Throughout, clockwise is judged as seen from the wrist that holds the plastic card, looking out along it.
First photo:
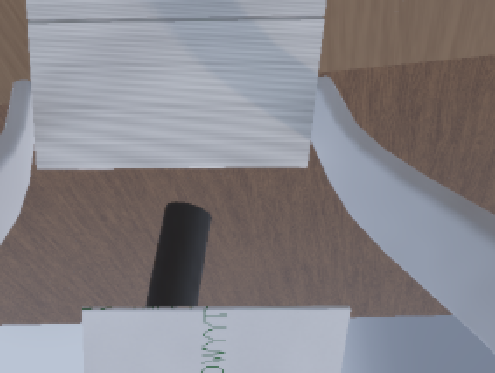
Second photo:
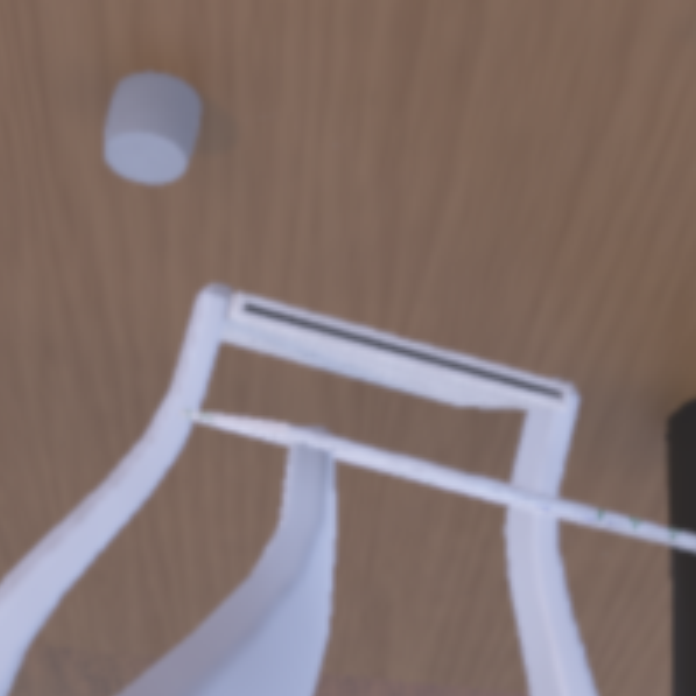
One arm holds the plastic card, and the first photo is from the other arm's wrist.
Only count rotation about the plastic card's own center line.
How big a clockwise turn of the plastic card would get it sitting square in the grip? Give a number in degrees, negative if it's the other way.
-16
